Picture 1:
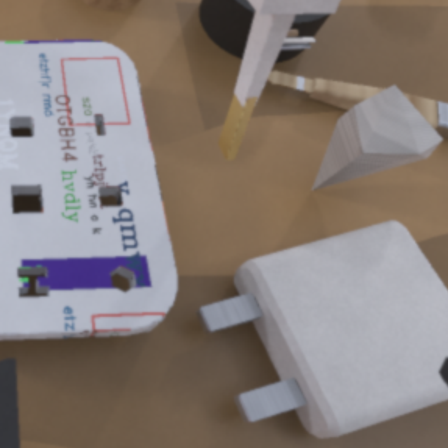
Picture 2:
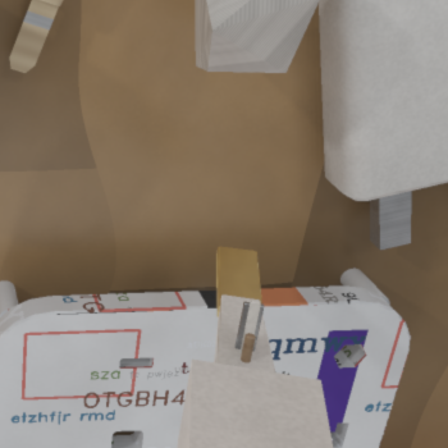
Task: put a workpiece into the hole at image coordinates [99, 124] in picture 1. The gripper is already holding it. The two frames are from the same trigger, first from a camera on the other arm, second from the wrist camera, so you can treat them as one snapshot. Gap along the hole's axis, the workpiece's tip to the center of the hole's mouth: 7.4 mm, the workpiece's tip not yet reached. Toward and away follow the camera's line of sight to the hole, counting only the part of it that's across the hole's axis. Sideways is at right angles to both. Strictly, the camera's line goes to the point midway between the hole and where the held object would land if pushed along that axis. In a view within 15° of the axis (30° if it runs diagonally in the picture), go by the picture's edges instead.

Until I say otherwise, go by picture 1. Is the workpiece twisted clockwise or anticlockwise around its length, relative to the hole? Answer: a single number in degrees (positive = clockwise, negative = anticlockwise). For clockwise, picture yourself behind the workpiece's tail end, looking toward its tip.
0

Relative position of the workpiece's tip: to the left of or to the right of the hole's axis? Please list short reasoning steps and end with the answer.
Tip at [226, 151], hole at [99, 124]
Gap along the axis ≈ 7.4 mm
Pushed straight in, it lands at [216, 164]
Its miss has a component of 122.0 px to the right
Scale that way ≈ 3.59 px/mm
Offset = 122.0 / 3.59 = 34.0 mm
Answer: Right

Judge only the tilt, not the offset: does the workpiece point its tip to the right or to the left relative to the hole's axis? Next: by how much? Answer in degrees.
Right, 10°

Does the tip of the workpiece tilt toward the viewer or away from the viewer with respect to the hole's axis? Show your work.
If it were straight, the workpiece would be seen about 36° from end-on
It's seen about 51° from end-on
Its tail end leans 51 - 36 = 15° away from the viewer, so its tip points toward the viewer
Answer: Toward
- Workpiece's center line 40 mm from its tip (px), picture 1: [272, 19]
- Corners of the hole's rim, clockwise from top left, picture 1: [93, 114], [102, 114], [106, 135], [96, 135]
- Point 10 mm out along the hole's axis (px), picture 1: [106, 105]
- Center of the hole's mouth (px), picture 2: [136, 363]
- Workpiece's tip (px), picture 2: [236, 253]
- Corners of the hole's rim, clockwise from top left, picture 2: [120, 358], [154, 357], [152, 367], [119, 368]
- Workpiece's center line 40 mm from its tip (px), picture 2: [243, 386]
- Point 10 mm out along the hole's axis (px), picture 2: [149, 393]
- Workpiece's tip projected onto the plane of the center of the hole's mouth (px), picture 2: [222, 235]

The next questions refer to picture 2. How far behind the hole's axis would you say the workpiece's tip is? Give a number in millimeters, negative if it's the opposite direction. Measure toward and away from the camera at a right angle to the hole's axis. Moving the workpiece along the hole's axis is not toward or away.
-20.3

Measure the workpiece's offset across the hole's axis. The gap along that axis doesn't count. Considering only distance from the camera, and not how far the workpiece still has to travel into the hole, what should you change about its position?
Move it farther from the camera
